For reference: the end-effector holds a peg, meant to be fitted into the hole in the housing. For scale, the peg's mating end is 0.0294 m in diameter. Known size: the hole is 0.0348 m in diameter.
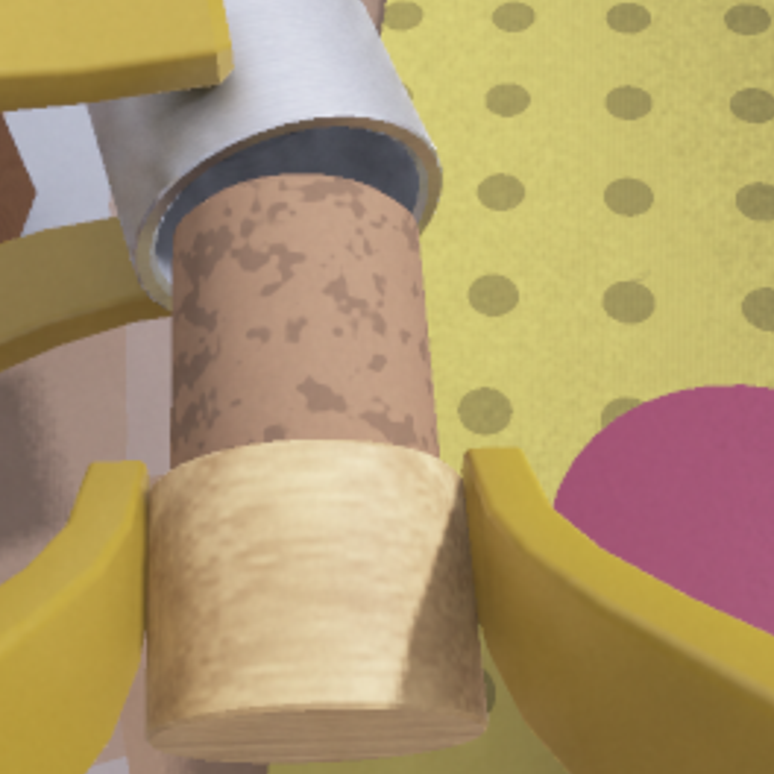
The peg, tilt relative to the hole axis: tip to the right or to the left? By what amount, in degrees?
right, 17 degrees
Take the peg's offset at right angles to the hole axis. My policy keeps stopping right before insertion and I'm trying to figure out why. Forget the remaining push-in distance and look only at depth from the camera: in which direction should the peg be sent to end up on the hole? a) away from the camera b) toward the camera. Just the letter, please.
a
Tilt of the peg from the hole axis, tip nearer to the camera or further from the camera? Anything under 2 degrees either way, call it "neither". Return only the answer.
nearer
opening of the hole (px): (292, 227)
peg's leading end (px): (295, 228)
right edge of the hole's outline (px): (420, 177)
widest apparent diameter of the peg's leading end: 211 px
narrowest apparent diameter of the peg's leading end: 101 px
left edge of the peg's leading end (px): (192, 240)
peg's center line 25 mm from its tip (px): (303, 426)
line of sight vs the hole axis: 55 degrees
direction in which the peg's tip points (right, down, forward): [-0.03, -0.86, 0.52]
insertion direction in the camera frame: [-0.29, -0.73, 0.61]
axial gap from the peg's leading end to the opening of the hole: 5 mm
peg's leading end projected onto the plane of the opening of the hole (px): (283, 198)
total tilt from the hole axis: 17 degrees
